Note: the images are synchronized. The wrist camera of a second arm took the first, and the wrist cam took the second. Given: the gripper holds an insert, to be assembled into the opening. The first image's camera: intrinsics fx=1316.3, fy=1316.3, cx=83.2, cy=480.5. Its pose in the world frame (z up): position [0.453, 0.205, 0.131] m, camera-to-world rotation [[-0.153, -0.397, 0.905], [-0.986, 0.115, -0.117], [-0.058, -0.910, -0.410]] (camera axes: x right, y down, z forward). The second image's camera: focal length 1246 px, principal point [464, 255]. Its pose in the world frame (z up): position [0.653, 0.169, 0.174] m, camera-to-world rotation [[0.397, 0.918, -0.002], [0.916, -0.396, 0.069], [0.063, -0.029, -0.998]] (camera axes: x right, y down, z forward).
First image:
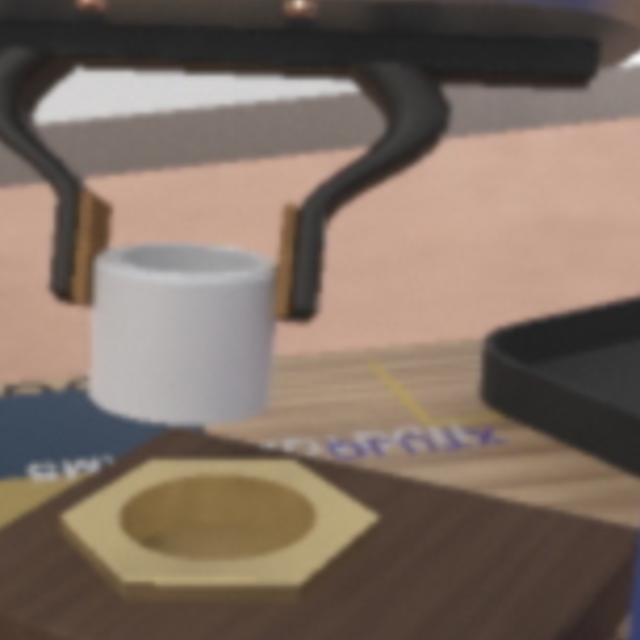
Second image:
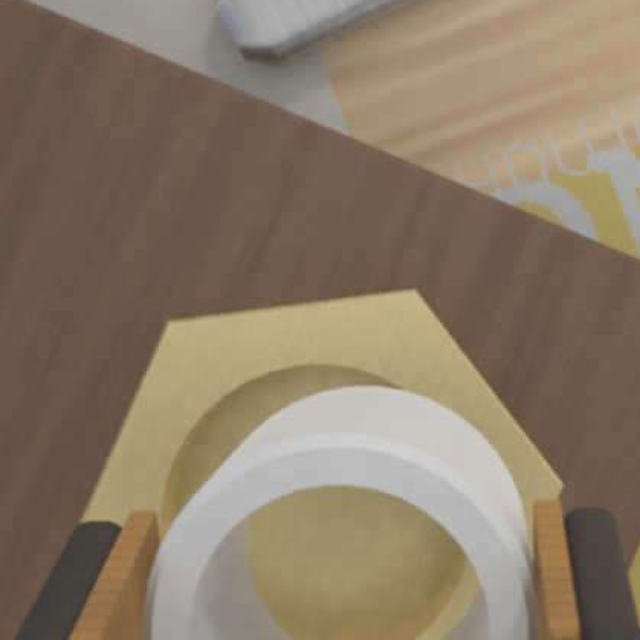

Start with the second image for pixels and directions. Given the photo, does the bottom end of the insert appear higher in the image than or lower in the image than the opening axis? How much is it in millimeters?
2 mm higher

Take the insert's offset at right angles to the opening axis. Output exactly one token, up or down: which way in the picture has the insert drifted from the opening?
up

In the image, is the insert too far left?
No

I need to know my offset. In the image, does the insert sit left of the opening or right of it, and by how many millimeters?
Right of it, 6 mm

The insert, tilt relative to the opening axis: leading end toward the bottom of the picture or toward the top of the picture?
up

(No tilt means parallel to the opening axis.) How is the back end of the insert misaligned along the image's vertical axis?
Tilted down
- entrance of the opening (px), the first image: [216, 514]
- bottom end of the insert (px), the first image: [179, 396]
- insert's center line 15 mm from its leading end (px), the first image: [184, 317]
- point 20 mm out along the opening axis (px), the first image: [215, 418]
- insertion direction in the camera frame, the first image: [0.06, 0.91, 0.41]
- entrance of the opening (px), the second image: [318, 519]
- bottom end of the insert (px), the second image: [366, 545]
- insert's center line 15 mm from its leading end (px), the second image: [352, 592]
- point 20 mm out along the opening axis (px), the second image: [307, 553]
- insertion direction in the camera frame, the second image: [-0.06, 0.03, 1.00]
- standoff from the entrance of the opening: 25 mm
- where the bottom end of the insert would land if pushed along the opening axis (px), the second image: [369, 504]
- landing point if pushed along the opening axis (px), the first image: [182, 516]

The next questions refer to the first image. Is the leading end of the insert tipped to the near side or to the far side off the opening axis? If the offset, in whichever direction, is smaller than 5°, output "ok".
ok

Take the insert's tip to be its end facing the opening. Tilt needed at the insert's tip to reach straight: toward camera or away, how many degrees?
Away, 4°
